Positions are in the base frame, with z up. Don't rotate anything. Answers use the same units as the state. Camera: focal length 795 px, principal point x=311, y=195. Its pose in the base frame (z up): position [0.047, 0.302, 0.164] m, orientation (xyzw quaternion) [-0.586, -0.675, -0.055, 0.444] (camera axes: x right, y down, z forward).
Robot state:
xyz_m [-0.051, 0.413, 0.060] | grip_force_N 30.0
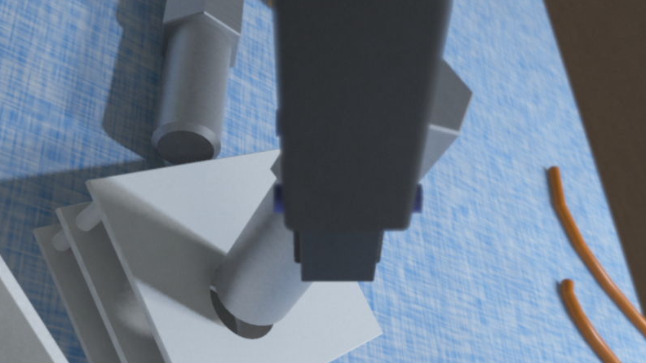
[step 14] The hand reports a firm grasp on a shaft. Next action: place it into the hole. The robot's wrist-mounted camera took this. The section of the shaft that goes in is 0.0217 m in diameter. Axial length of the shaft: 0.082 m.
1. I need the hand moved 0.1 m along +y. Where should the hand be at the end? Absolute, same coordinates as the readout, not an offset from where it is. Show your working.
Now at [-0.051, 0.413, 0.060]
Move by [0.000, 0.100, 0.000]
x: -0.051 + 0.000 = -0.051
y: 0.413 + 0.100 = 0.513
z: 0.060 + 0.000 = 0.060
So: [-0.051, 0.513, 0.060]

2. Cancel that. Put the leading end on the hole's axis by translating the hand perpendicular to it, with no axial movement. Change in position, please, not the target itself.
[0.000, 0.001, 0.000]

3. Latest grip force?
30.0 N
